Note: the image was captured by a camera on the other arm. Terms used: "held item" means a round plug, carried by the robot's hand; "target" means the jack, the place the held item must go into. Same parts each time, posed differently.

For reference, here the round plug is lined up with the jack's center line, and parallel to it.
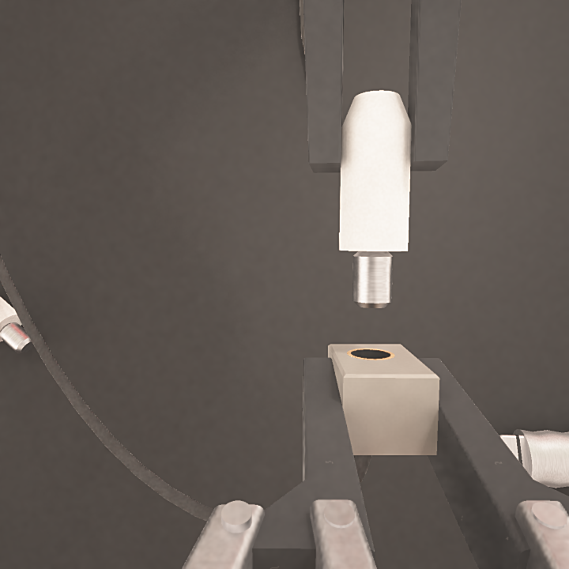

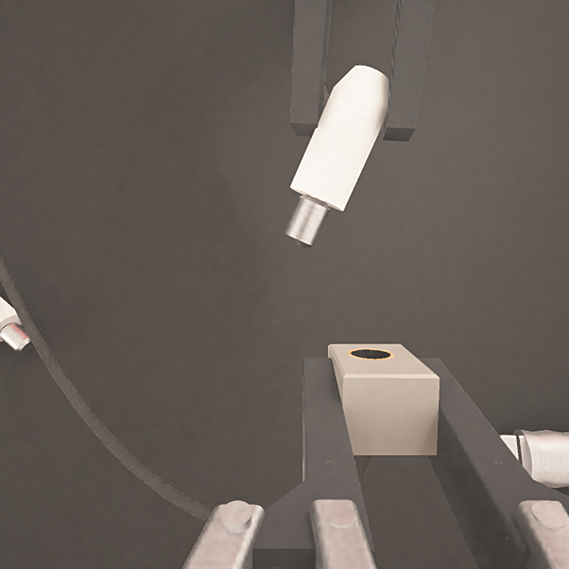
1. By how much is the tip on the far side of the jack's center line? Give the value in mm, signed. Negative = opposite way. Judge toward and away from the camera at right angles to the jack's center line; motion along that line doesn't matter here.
18
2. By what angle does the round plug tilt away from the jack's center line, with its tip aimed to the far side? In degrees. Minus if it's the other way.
0.3
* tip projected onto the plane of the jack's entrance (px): [295, 337]

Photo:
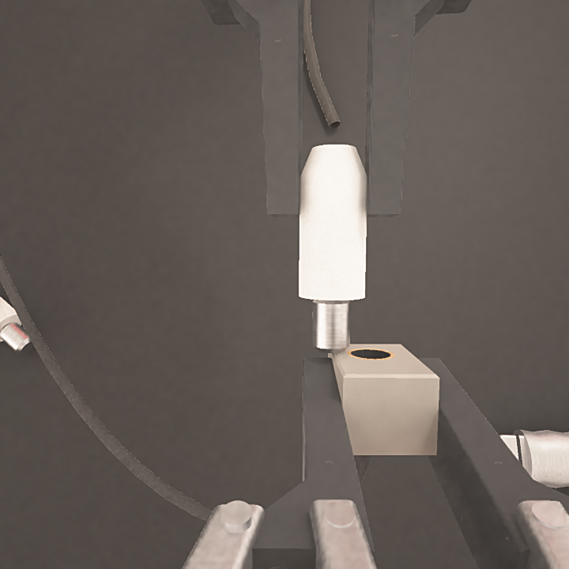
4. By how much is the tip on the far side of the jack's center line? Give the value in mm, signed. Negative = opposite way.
0
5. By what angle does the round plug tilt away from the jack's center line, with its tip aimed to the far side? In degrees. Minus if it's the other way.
0.0
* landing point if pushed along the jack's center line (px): [330, 352]

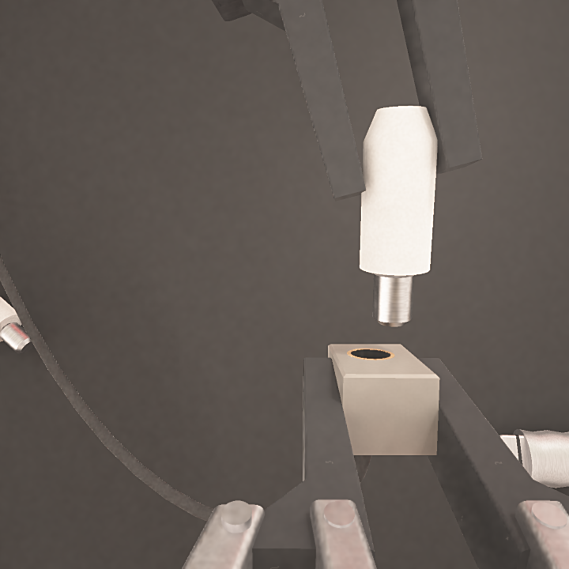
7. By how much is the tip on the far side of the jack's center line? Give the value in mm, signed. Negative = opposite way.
1
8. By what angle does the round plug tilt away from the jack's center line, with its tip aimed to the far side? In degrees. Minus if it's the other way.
8.3
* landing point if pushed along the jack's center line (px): [390, 354]

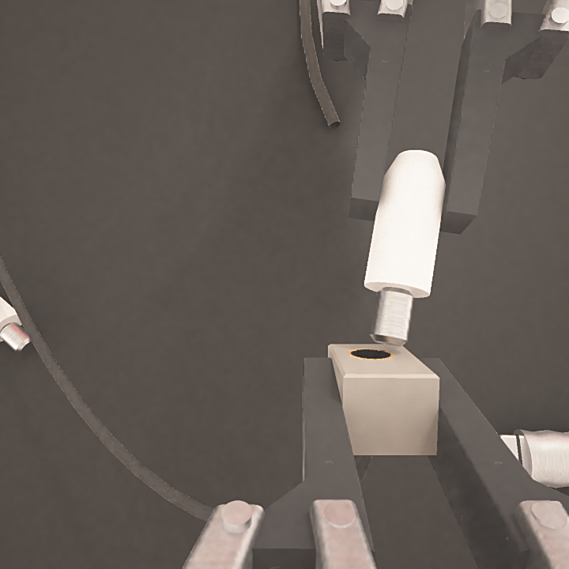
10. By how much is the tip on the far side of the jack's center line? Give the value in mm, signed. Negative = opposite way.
1
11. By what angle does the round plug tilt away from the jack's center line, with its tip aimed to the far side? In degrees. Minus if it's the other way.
-17.2
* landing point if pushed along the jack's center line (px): [387, 353]

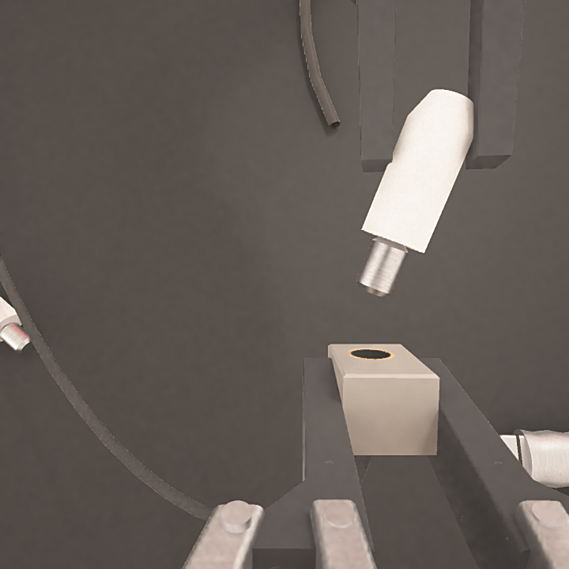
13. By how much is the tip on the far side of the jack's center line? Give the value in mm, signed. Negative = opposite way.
4
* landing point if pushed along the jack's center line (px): [369, 350]

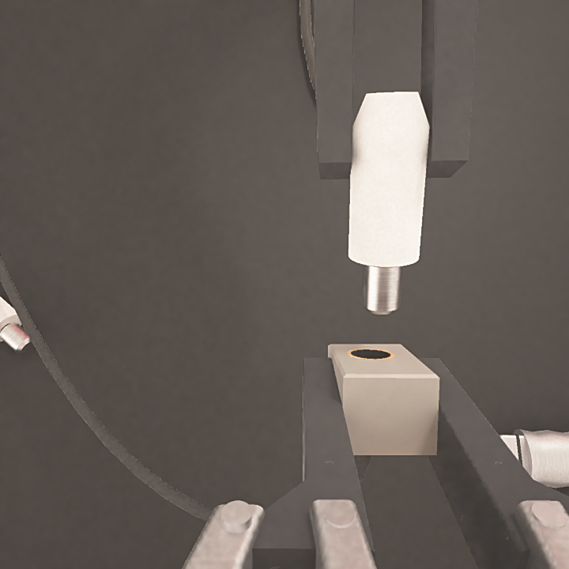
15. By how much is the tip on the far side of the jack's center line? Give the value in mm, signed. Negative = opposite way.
1
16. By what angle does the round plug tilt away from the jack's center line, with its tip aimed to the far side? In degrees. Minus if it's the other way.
14.9
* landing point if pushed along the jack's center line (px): [379, 353]

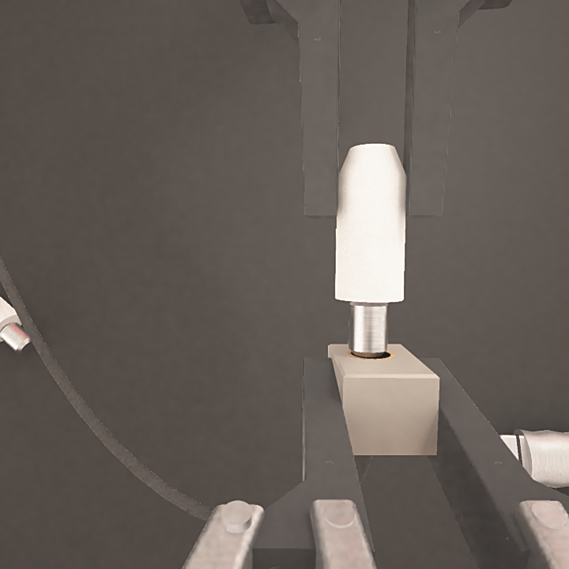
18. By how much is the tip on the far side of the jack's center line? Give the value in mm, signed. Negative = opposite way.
-1
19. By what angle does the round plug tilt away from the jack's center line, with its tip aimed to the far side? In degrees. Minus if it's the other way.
-1.5
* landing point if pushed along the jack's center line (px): [367, 355]
